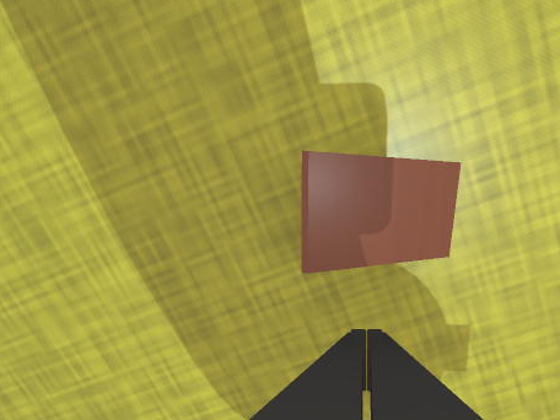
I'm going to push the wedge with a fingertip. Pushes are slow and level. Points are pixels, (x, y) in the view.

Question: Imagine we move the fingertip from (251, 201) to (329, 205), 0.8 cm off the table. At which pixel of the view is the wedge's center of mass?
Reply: (366, 209)

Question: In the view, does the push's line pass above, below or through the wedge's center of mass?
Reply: Through it

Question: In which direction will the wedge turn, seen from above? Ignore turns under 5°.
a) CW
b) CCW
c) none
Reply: c
